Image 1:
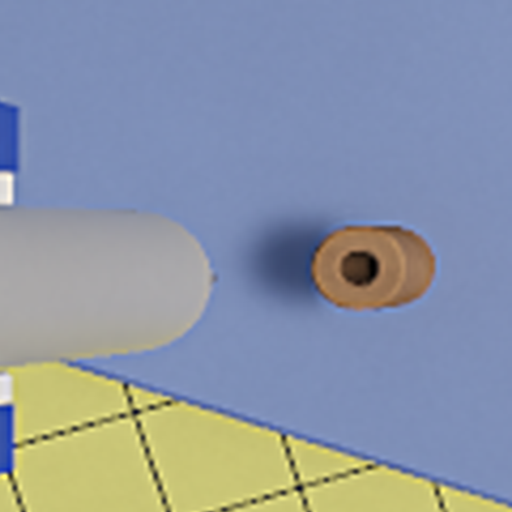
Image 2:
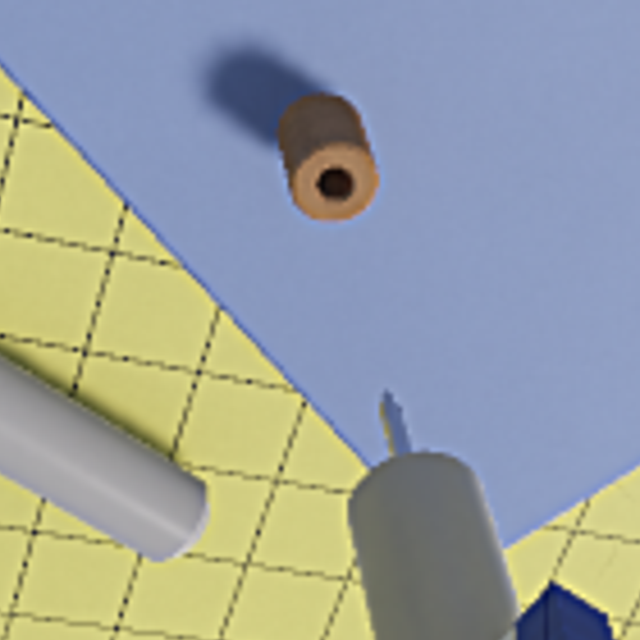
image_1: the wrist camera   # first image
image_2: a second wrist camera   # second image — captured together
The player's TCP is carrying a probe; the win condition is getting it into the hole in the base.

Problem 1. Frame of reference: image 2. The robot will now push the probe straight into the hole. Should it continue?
Yes. It's lined up and straight, so push it straight in.
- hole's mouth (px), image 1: (357, 268)
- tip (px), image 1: (215, 277)
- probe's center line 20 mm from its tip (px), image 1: (101, 282)
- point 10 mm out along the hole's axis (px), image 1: (322, 269)
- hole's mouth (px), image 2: (334, 184)
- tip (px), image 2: (384, 390)
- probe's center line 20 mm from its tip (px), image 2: (426, 546)
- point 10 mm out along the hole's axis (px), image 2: (349, 239)
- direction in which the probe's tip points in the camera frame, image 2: [-0.18, -0.62, 0.76]
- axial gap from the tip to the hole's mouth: 34 mm
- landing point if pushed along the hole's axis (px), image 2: (329, 185)
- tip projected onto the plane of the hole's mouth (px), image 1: (353, 270)

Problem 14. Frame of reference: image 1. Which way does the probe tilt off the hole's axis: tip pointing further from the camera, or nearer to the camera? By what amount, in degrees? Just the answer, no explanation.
0°

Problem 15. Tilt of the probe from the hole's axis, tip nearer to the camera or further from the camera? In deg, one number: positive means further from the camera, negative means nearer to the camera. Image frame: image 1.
0
